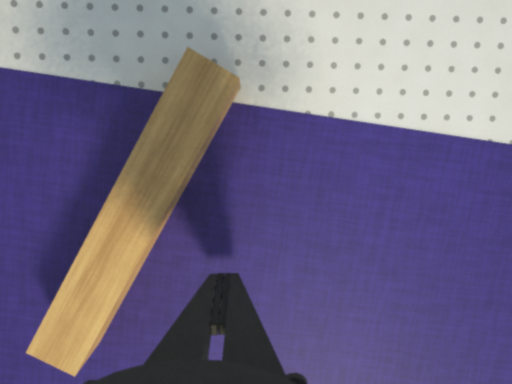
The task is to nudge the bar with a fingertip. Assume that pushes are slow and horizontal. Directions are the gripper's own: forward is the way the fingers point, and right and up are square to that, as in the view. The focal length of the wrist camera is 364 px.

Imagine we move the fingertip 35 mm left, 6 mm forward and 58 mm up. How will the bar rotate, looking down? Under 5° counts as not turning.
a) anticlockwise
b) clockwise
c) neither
a
